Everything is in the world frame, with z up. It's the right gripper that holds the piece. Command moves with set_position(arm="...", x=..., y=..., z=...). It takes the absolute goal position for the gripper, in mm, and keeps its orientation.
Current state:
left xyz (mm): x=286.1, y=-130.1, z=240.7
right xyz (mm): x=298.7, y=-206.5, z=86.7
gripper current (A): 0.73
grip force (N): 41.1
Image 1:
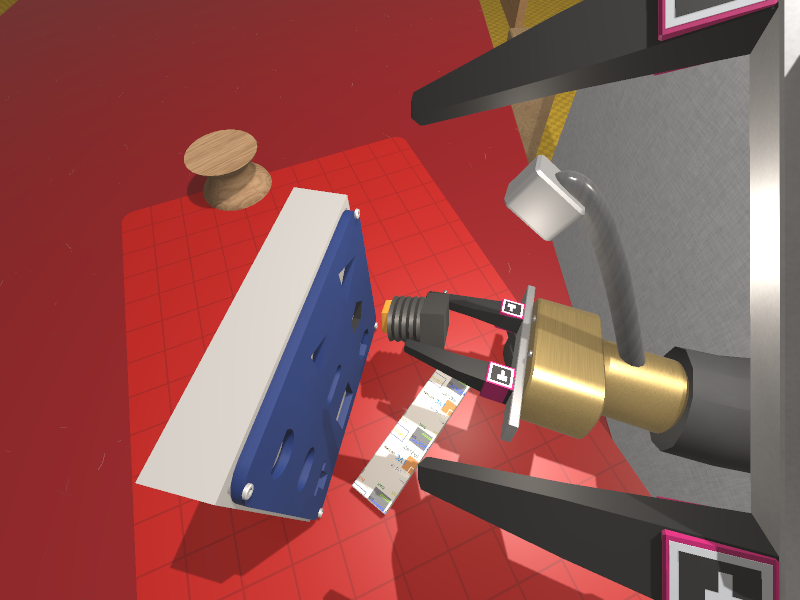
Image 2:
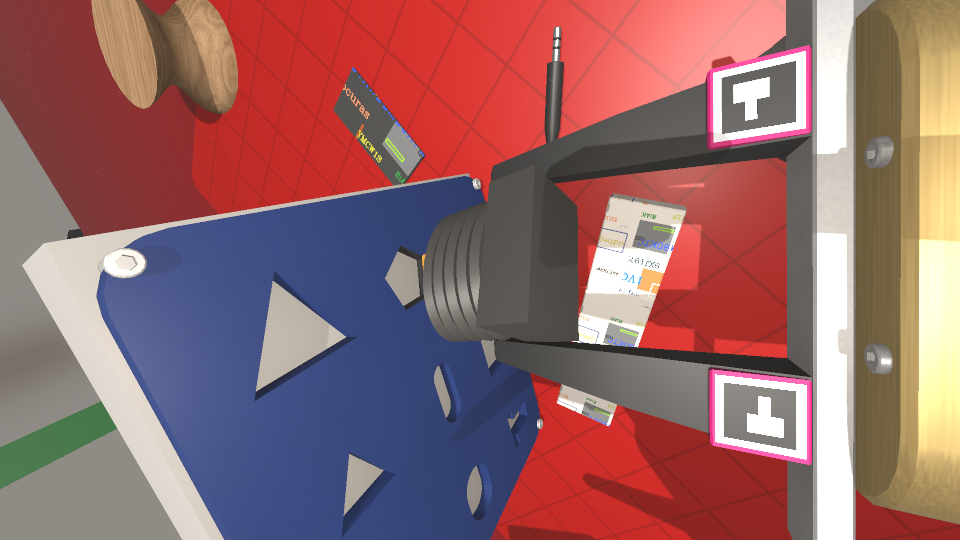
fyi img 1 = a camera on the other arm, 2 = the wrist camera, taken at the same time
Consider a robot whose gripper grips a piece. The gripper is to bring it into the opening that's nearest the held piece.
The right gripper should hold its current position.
set_position(arm="right", x=298.7, y=-206.5, z=86.7)
